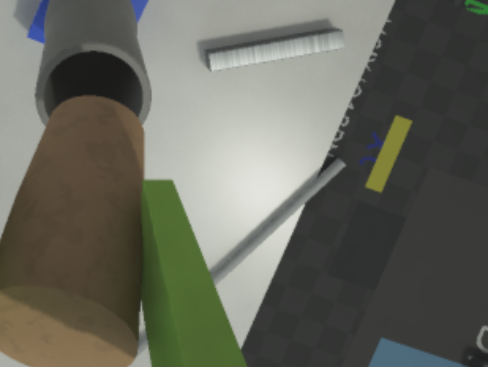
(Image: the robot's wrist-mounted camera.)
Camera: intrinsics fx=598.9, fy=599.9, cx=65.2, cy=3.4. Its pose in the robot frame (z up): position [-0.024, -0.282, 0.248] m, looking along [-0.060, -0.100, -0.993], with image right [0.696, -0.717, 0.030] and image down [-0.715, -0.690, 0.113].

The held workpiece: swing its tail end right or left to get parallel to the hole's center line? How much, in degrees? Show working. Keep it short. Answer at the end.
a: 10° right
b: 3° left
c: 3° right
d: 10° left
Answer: Leading end at (96, 131)
30 mm back along its center line: (71, 253)
If it were straight, that would be at (99, 212)
The difference has a component of 31.1 px left
At about 5.71 px/mm, that's 31.1 / 5.71 = 5.4 mm
Its tail end leans asin(5.4 / 30) = 10° that way, so its leading end points right
So: a
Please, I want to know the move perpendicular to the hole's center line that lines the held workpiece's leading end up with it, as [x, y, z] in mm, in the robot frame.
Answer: [-1.7, -1.3, -0.3]
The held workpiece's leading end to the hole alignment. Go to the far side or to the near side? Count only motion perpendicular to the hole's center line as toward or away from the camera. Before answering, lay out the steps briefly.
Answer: Leading end at (96, 131), hole at (93, 98)
Gap along the axis ≈ 23.2 mm
Pushed straight in, it lands at (94, 90)
Its miss has a component of 7.8 px to the near side
Scale that way ≈ 3.62 px/mm
Offset = 7.8 / 3.62 = 2.2 mm
So: far side
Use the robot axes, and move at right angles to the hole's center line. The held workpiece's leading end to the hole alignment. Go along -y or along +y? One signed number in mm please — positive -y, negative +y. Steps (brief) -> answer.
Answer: Move right ≈ -0.4 mm, along [0.73, -0.68, 0.07]
Move to the far side ≈ 2.1 mm, along [-0.67, -0.73, -0.14]
y: -0.4 × -0.68 + 2.1 × -0.73 = -1.3 mm
So: +1.3
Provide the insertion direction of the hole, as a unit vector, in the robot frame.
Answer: [0.14, 0.06, -0.99]
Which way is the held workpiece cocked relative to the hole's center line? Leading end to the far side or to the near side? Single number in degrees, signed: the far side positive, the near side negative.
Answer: -19
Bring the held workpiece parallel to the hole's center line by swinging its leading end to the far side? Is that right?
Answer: yes
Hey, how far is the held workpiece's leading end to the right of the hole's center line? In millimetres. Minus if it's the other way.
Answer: +0.4
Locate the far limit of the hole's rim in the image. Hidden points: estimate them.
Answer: (95, 143)
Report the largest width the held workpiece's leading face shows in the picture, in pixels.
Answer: 97 px
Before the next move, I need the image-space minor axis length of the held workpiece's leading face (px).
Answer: 67 px
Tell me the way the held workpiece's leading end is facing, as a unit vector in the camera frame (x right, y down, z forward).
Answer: [0.19, -0.56, 0.81]
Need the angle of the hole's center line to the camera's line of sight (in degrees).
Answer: 24°
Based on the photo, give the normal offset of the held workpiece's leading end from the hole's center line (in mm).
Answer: 2.2 mm
